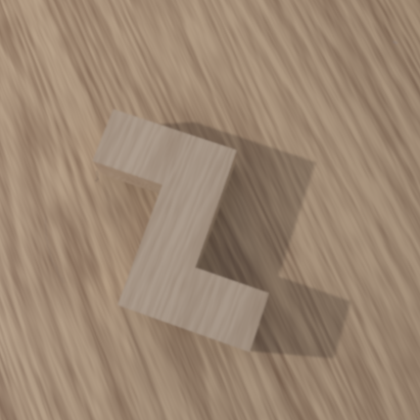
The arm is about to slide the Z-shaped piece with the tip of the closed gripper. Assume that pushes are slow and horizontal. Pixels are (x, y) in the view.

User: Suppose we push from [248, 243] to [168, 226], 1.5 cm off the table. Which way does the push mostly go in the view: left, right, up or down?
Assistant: left

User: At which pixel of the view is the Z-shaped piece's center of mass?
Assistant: [180, 229]

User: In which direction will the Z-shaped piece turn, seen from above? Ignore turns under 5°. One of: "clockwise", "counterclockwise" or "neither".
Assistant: neither
